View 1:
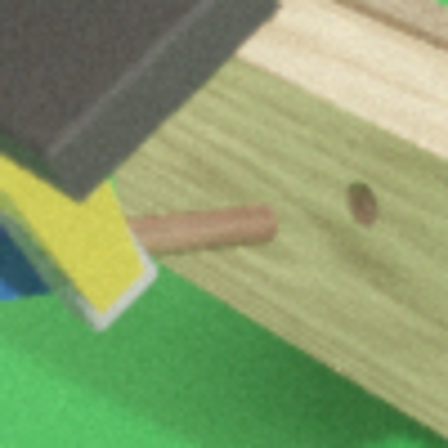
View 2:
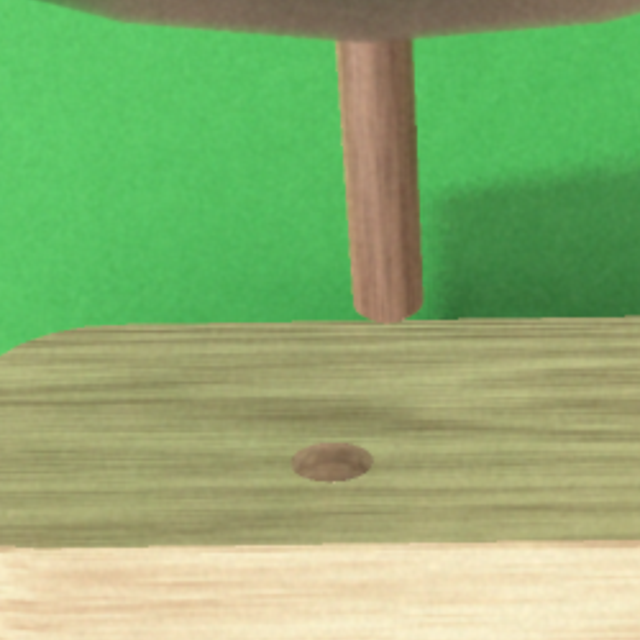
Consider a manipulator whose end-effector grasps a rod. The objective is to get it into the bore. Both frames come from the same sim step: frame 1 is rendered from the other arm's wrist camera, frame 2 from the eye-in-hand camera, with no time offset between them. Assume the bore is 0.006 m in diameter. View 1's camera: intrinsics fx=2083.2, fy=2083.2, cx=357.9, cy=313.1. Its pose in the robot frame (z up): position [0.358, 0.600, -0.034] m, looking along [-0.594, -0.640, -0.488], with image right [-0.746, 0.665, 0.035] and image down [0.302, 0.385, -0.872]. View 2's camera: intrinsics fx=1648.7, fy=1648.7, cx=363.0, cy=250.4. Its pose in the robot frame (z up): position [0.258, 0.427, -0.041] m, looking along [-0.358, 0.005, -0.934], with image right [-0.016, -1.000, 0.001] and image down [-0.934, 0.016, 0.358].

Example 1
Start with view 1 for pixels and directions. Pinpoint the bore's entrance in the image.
(362, 204)

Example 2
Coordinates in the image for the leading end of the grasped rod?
(266, 223)

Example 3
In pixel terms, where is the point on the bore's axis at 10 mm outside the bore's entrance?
(300, 226)

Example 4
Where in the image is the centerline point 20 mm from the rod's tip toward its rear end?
(140, 238)

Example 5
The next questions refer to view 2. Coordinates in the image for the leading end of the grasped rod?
(388, 307)

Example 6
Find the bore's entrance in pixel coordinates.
(331, 461)

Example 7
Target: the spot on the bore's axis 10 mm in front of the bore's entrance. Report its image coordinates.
(328, 335)

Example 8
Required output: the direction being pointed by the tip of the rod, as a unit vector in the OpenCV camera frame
[0.05, 0.83, 0.56]

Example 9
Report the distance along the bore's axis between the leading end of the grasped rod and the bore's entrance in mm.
11.8 mm

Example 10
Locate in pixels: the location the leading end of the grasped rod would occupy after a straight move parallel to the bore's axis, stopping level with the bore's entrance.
(390, 456)

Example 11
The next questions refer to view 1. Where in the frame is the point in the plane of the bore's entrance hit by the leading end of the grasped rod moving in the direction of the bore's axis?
(339, 197)

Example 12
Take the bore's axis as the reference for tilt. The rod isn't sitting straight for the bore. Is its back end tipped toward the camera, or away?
Toward

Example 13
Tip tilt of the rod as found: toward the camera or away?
As found, the tip is tilted 9.0° away from the camera.

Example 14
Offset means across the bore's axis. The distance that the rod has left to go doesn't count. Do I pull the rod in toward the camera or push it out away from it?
Pull it in toward the camera, 4.0 mm.

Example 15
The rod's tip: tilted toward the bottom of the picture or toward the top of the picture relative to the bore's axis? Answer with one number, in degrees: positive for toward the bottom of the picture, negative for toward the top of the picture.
9.5

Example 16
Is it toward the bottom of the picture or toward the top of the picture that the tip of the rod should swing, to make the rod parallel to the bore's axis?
up

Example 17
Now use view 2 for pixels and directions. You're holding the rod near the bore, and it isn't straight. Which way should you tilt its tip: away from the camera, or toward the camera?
toward

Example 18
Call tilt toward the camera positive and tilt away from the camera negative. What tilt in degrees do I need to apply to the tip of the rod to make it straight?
+12.9°
